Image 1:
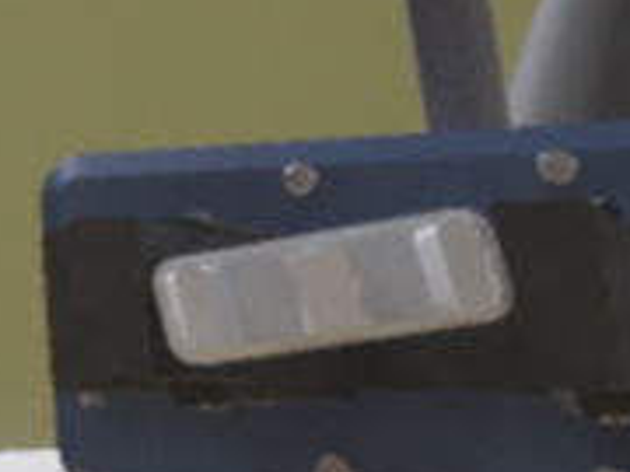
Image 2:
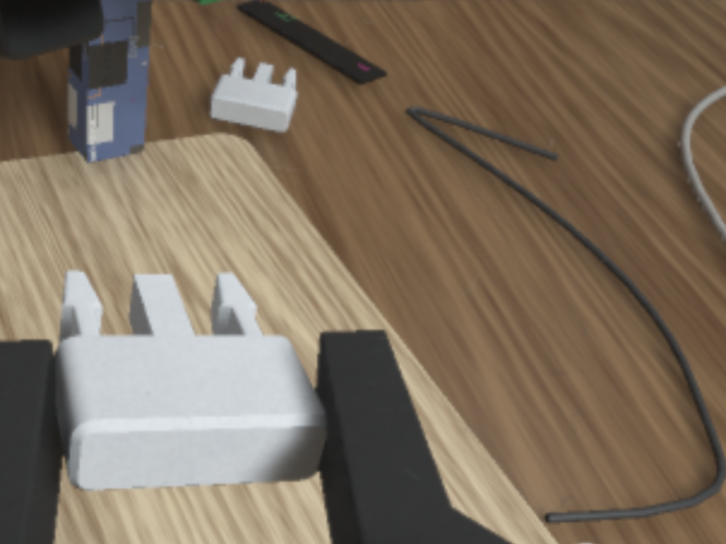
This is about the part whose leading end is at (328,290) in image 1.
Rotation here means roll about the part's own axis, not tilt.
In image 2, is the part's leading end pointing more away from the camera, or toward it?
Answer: Away
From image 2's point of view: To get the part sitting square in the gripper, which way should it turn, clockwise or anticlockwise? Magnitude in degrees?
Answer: 9 degrees anticlockwise
